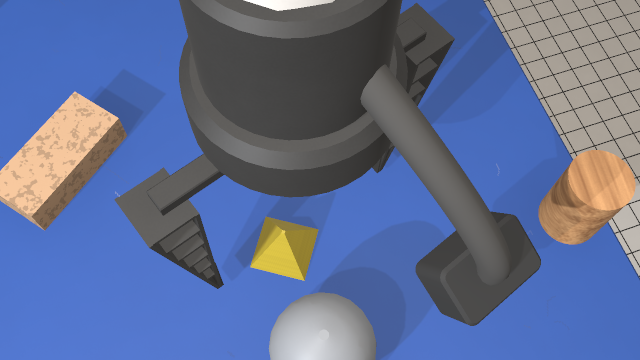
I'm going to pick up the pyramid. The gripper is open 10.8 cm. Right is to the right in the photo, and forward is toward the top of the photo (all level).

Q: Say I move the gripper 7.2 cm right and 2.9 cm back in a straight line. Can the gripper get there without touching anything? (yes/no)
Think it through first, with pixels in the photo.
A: Path of the gripper's tip: (298, 220) to (429, 271)
Height above the table: 1.2 cm to 1.2 cm
After 3.9 cm, a finger hits the ball at (289, 305).
Answer: no
